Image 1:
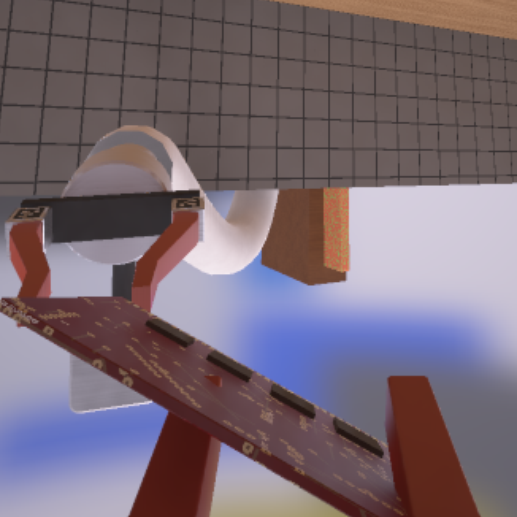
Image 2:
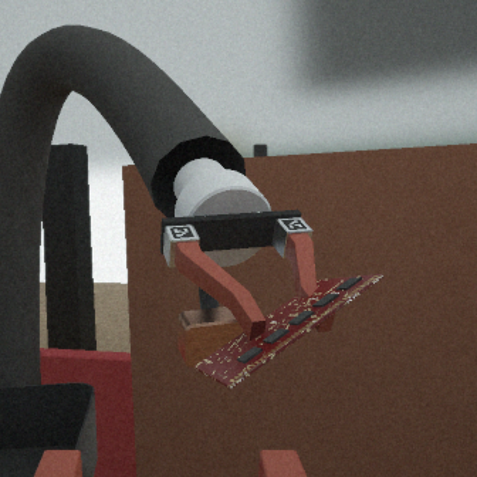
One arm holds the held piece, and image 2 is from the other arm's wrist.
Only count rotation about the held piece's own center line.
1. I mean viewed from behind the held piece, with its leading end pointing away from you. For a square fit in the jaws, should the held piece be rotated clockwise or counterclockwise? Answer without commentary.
Counterclockwise
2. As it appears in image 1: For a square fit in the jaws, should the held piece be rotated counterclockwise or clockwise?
Counterclockwise
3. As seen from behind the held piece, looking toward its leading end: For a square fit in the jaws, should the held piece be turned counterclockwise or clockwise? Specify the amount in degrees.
Counterclockwise, 25 deg
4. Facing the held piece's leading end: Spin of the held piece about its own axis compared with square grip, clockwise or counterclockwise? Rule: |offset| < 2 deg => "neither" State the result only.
Counterclockwise
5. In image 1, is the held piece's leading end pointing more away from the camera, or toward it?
Away
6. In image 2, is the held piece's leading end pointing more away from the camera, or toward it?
Toward
